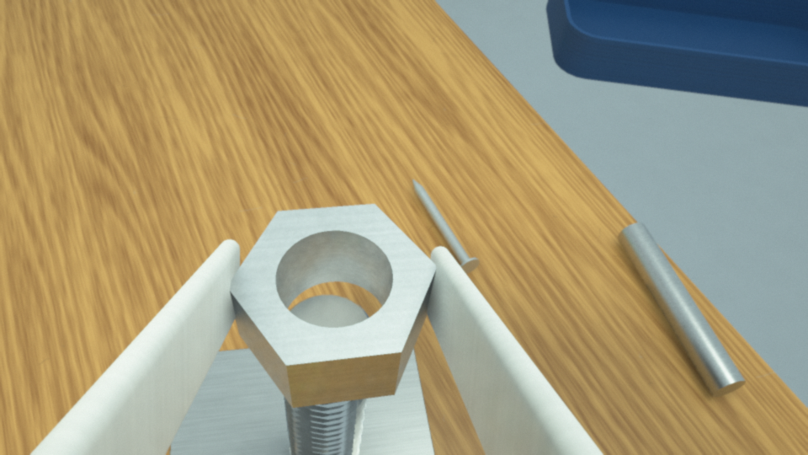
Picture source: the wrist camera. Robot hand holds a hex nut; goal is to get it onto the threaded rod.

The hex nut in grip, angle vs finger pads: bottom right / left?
Right
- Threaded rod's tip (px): [326, 333]
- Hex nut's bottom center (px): [335, 325]
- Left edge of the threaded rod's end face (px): [281, 332]
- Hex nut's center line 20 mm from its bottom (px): [334, 277]
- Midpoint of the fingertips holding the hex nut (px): [335, 280]
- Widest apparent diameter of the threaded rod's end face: 90 px
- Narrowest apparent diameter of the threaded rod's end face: 79 px
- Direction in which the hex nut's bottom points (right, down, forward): [-0.08, 0.63, 0.78]
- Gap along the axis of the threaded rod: 4.0 mm
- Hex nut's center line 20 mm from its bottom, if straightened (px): [337, 277]
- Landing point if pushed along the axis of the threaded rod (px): [335, 333]
